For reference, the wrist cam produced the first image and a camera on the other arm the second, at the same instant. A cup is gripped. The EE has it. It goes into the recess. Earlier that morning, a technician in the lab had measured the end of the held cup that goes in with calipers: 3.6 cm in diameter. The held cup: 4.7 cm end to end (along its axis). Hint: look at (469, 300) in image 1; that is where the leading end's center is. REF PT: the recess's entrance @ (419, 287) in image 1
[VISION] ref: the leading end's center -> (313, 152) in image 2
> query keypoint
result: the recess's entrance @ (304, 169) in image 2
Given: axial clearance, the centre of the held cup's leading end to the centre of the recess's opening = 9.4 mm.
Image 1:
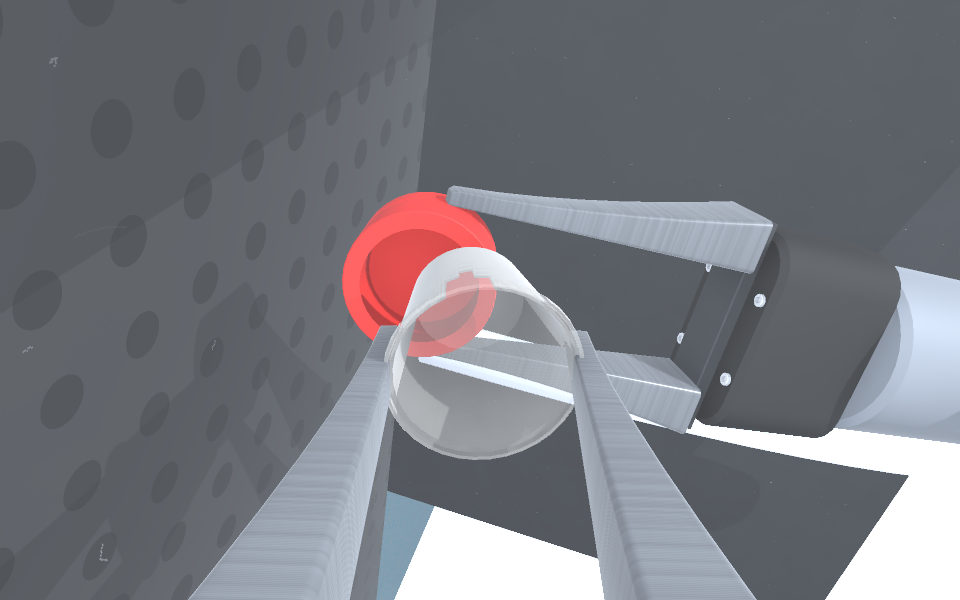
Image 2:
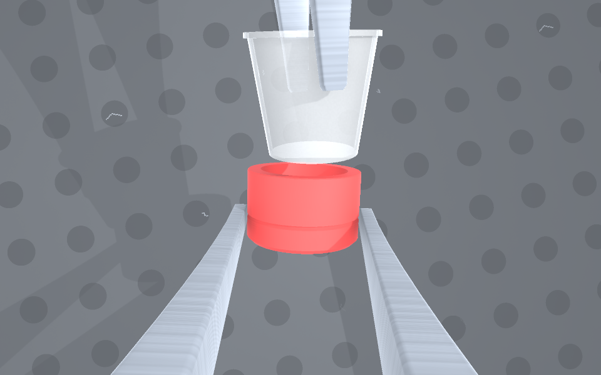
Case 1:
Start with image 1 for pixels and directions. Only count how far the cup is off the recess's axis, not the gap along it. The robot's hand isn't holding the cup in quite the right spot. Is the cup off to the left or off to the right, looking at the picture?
It's off to the right.
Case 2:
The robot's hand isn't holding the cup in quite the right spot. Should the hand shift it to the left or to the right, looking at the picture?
It should shift it to the left.
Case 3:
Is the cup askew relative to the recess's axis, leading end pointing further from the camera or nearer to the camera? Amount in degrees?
3.1° nearer
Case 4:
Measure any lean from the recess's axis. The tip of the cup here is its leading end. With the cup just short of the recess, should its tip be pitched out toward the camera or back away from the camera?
Back away from the camera
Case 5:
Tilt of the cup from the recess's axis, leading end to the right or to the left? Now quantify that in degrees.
7.7° left
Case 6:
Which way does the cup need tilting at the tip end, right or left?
Right
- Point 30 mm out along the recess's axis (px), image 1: (408, 321)
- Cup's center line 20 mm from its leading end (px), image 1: (475, 329)
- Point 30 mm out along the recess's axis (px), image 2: (306, 101)
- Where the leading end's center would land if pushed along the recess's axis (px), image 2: (312, 175)
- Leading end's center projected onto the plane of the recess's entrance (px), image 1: (470, 290)
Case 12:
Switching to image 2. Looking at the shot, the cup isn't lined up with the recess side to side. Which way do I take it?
Left
